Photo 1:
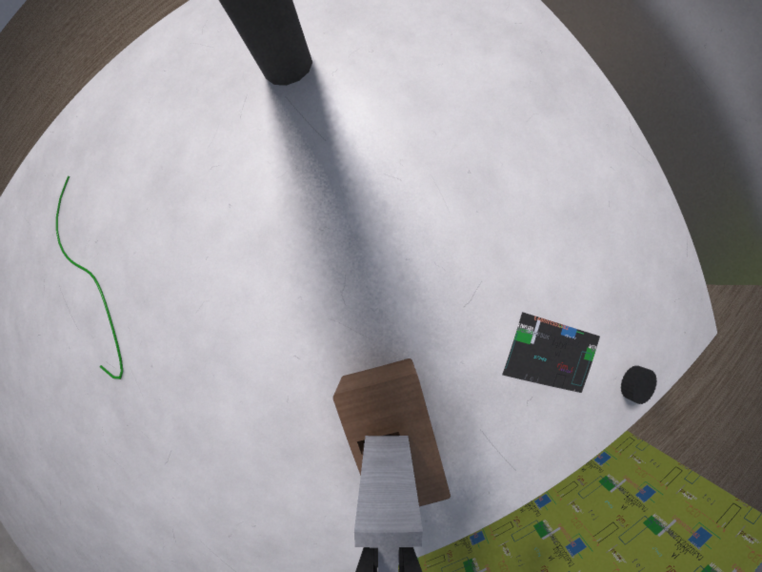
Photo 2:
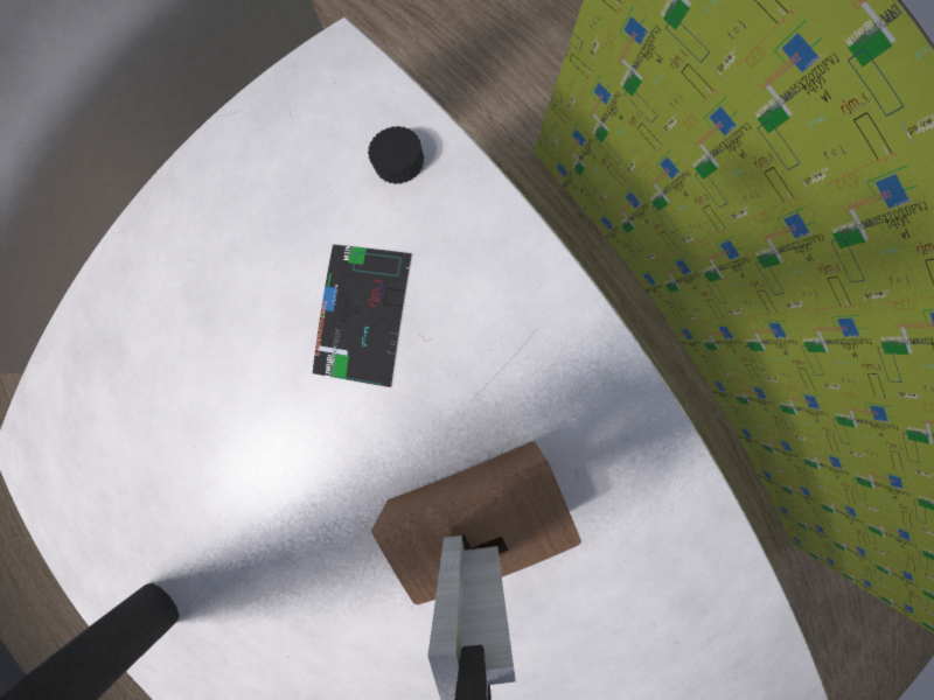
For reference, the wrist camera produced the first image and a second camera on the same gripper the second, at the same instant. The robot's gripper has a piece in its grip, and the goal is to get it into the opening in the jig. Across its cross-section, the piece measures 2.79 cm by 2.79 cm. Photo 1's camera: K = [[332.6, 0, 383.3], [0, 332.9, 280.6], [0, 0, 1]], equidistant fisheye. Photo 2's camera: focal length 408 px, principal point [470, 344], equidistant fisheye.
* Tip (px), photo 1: [386, 453]
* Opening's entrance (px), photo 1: [383, 454]
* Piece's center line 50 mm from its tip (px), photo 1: [387, 497]
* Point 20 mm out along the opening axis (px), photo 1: [383, 469]
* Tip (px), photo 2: [473, 556]
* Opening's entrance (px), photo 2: [481, 552]
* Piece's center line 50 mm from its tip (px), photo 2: [473, 609]
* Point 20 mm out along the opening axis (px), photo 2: [481, 570]
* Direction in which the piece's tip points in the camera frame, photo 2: [0.00, 0.00, 1.00]
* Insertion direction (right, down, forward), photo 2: [0.00, 0.00, 1.00]
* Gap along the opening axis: 0.67 cm
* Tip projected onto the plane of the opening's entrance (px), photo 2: [473, 550]
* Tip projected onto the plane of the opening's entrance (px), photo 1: [386, 449]
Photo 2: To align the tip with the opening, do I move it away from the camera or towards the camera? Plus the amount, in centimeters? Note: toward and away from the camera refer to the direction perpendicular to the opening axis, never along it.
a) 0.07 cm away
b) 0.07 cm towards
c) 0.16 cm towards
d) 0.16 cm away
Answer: d
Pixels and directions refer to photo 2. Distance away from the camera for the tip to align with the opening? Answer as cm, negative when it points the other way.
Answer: 0.16
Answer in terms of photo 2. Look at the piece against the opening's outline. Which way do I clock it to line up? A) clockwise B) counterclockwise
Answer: B
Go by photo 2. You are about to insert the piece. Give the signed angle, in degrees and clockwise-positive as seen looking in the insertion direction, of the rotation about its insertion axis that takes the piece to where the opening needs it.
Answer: -16°
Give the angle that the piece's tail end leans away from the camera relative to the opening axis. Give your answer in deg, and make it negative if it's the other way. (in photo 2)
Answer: 0
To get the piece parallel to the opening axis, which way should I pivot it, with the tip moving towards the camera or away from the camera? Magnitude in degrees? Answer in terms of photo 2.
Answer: 0 deg
